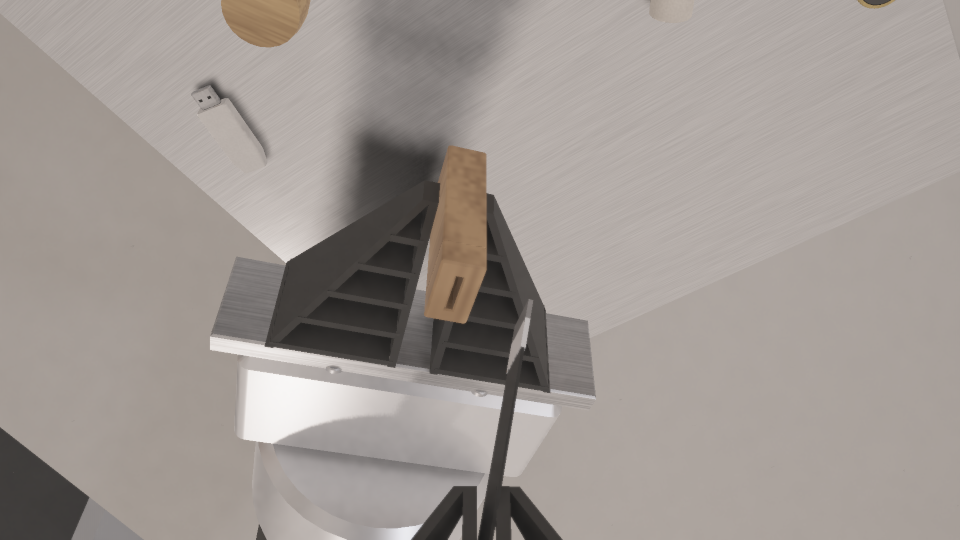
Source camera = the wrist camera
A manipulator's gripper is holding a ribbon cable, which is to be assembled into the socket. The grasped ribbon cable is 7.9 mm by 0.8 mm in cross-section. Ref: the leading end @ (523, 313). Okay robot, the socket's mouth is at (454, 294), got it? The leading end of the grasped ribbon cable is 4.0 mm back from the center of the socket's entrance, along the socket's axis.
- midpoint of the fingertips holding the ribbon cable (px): (486, 496)
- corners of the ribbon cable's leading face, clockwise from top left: (528, 298), (533, 300), (519, 328), (514, 326)
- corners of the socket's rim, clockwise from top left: (456, 277), (463, 278), (452, 310), (445, 309)
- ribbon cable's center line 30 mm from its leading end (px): (496, 473)
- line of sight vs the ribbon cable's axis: 49°
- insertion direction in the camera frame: [0.00, -0.70, 0.71]
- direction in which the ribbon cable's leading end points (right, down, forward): [0.17, -0.70, 0.69]
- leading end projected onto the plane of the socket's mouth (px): (522, 296)
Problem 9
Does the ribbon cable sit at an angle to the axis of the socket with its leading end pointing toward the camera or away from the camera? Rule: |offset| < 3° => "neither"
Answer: neither
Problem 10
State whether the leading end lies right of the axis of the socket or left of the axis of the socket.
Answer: right
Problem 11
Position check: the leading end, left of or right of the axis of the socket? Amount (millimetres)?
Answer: right, 11.8 mm
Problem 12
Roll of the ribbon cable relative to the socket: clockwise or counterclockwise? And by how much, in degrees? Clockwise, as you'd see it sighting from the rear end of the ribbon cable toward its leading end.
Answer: 0°
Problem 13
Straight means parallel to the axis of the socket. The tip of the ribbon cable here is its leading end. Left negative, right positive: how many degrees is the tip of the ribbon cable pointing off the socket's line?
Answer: 9°
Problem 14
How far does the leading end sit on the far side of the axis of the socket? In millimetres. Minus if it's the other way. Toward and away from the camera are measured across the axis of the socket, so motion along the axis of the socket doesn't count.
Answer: 0.5
